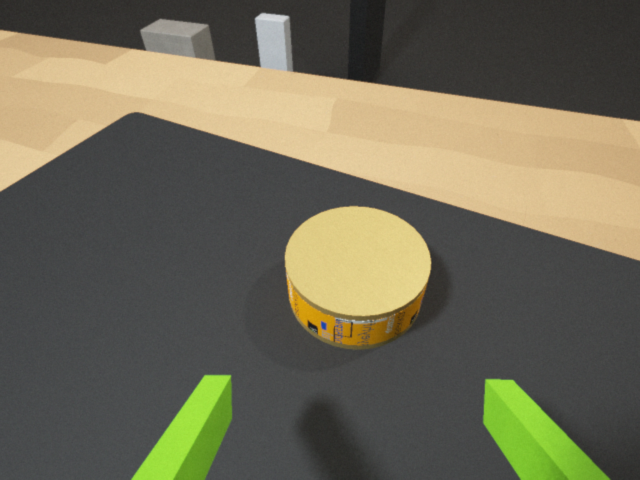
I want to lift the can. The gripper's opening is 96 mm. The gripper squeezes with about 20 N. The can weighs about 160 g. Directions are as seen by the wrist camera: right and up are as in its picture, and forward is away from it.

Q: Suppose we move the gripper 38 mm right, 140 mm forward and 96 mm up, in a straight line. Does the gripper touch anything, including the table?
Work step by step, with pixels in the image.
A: Path of the gripper's tip: (356, 398) to (391, 191)
Height above the table: 60 mm to 25 mm
After 94 mm, a finger hits the can at (286, 269).
Answer: Yes

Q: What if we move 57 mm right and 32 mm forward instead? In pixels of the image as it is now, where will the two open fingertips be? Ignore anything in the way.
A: (370, 370) and (582, 373)

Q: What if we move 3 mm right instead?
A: (239, 396) and (491, 401)
